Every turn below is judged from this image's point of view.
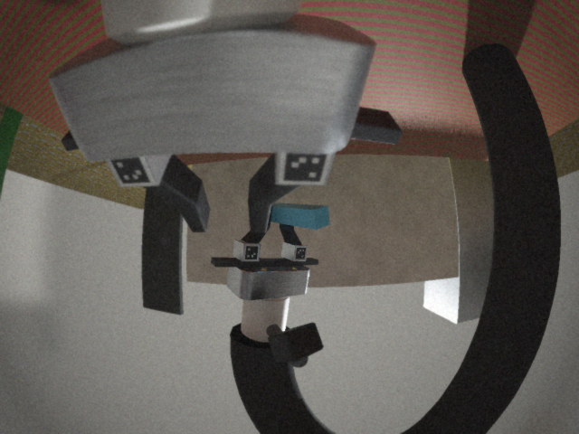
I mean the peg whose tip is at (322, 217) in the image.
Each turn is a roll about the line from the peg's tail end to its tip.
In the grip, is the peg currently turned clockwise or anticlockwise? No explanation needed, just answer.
Anticlockwise
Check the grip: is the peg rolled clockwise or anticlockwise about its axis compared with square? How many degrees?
Anticlockwise, 19°
